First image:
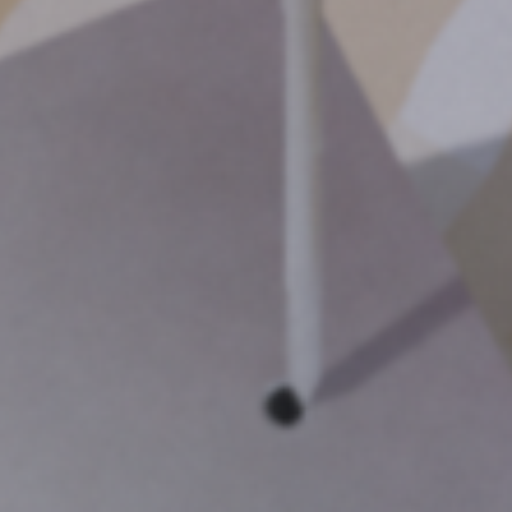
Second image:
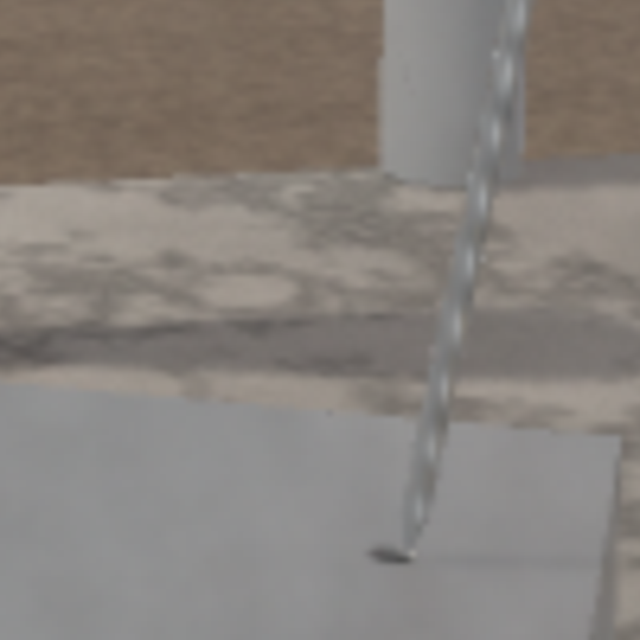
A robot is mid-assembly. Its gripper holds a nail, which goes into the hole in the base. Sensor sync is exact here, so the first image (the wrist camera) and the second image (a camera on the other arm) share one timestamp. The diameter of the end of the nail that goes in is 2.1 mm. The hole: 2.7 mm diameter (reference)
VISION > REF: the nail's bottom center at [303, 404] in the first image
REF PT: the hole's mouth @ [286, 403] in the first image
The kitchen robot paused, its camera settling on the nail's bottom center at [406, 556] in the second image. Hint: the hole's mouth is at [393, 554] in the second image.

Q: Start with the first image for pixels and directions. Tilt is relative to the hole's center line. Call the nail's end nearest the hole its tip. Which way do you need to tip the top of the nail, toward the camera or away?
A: toward

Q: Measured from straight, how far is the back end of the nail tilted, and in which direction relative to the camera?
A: 22°, away from the camera

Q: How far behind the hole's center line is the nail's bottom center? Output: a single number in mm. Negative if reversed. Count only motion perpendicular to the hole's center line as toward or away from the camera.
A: -0.1

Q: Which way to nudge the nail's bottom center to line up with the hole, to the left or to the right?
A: Left

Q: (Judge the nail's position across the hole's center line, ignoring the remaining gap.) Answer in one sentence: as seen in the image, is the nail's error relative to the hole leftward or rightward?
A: Its error is rightward.

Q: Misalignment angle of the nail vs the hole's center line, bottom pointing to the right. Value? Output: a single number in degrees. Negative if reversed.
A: +2

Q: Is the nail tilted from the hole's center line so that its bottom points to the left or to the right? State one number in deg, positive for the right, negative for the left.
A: +2
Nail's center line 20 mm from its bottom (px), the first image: [303, 184]
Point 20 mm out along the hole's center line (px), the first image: [291, 292]
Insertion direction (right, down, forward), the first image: [-0.02, 0.26, 0.97]
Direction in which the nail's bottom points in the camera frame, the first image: [0.00, 0.60, 0.80]
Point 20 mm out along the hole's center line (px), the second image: [400, 282]
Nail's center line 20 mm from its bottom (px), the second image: [462, 278]
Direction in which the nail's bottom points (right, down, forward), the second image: [-0.23, 0.96, -0.16]
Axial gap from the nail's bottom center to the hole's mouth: 0.2 mm
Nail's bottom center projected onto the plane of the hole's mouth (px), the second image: [406, 559]
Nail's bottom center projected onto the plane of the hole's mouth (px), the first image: [303, 405]

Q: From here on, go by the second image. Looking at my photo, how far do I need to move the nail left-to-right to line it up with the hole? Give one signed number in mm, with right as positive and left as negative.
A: -0.9 mm

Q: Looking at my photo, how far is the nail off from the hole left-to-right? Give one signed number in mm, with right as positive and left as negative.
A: +0.9 mm

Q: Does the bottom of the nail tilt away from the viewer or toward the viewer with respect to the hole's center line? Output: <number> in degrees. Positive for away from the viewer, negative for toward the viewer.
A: -20

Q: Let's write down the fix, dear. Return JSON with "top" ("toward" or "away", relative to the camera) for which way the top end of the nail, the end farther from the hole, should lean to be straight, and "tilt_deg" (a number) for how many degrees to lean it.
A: {"top": "toward", "tilt_deg": 20}
